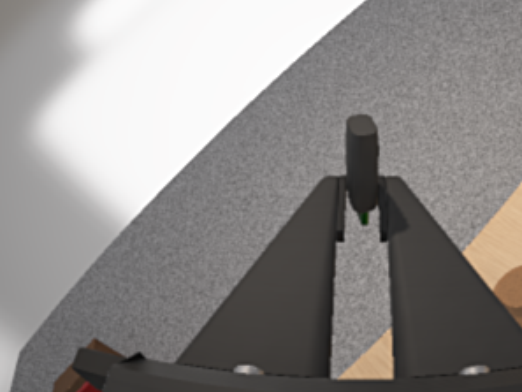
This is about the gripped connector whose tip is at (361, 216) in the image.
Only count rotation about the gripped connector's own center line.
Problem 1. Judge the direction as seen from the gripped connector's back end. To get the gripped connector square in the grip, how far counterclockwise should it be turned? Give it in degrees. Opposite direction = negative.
-16.5
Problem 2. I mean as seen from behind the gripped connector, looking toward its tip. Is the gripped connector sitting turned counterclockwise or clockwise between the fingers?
Counterclockwise
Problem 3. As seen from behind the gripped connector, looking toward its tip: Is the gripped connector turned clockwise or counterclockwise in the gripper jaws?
Counterclockwise
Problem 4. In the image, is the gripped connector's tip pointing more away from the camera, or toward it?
Away
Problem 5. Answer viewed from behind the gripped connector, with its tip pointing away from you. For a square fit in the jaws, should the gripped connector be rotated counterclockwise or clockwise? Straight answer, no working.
Clockwise
